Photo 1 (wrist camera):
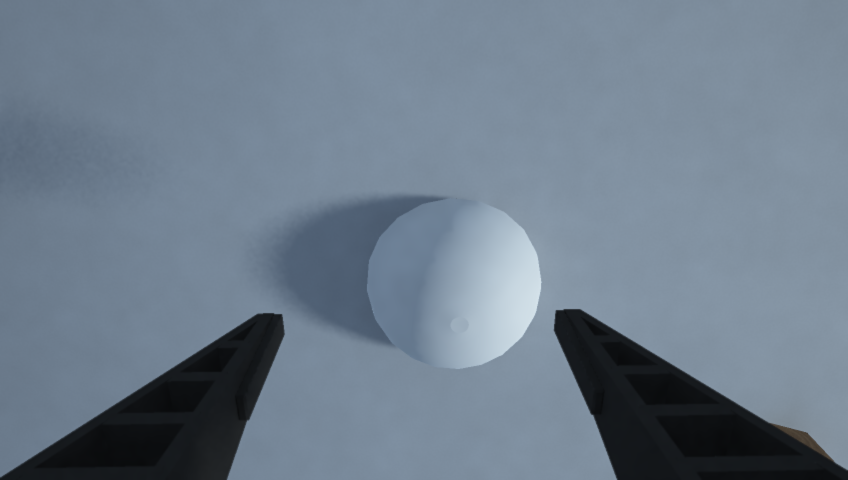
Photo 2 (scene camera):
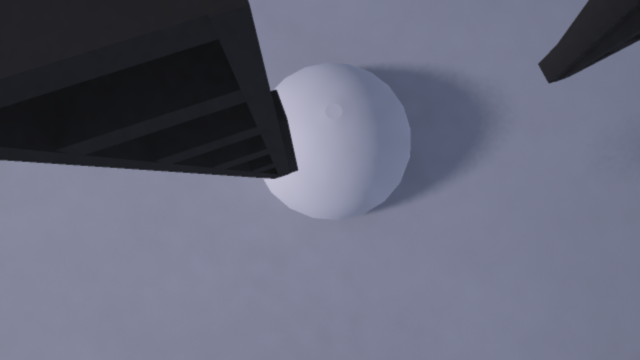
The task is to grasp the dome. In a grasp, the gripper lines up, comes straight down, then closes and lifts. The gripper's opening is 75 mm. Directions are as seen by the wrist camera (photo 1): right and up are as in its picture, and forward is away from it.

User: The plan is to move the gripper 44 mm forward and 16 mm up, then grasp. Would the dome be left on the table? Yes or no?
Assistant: Yes

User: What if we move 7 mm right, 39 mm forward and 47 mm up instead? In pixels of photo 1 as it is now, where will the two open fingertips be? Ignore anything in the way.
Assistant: (332, 171) and (546, 168)

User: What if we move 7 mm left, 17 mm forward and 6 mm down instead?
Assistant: (276, 335) and (518, 331)

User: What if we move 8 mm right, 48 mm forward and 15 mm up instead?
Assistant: (339, 261) and (544, 258)

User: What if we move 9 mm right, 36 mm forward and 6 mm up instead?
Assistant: (337, 290) and (555, 287)

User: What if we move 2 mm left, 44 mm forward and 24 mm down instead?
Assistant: (310, 372) and (519, 369)

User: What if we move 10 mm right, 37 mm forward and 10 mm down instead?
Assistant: (340, 335) and (557, 332)

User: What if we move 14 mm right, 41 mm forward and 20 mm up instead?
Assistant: (353, 248) and (565, 246)

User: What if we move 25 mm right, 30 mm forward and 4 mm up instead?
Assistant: (383, 299) and (609, 295)
